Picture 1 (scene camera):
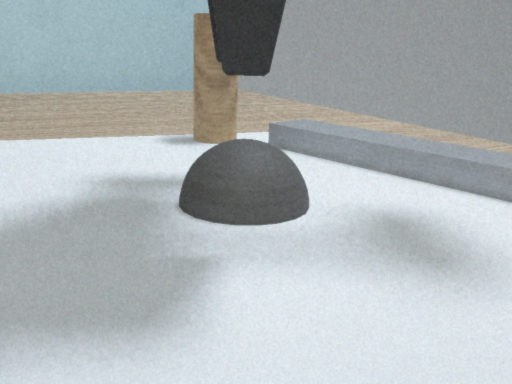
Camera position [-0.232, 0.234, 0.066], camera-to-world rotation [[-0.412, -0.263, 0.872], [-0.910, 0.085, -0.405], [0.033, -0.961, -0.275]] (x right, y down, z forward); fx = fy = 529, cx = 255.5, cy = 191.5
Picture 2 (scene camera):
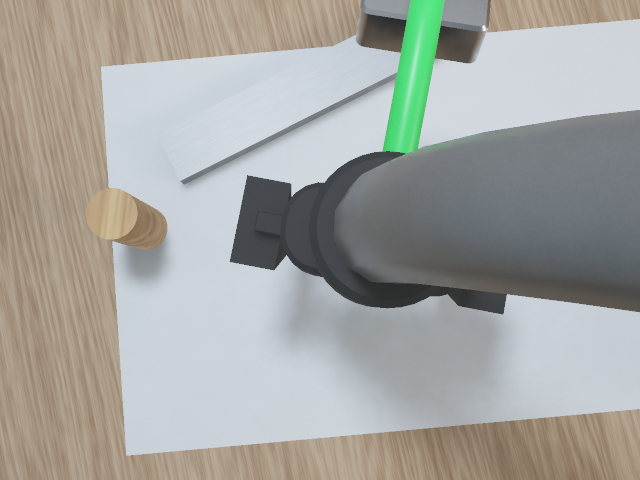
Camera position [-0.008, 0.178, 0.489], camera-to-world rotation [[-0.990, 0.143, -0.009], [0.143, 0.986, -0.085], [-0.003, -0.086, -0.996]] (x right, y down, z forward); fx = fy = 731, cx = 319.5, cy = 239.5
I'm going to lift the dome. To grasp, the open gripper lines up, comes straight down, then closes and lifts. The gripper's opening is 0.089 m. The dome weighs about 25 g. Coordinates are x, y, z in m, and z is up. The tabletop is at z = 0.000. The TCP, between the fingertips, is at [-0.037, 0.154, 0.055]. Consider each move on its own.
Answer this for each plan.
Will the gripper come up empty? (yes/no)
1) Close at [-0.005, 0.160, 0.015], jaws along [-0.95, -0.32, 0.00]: yes
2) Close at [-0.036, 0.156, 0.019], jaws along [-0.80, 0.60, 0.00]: yes
